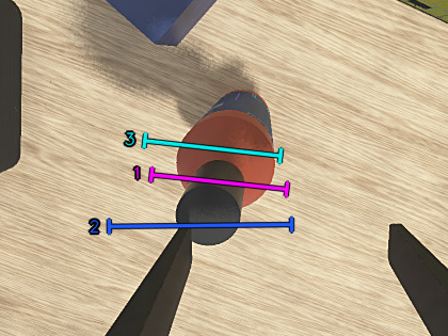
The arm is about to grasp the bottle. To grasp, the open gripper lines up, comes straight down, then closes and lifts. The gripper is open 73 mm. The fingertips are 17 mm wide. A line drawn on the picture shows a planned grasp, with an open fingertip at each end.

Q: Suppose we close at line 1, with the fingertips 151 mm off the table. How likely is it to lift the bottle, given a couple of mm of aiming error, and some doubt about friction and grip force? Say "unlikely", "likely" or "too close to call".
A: likely
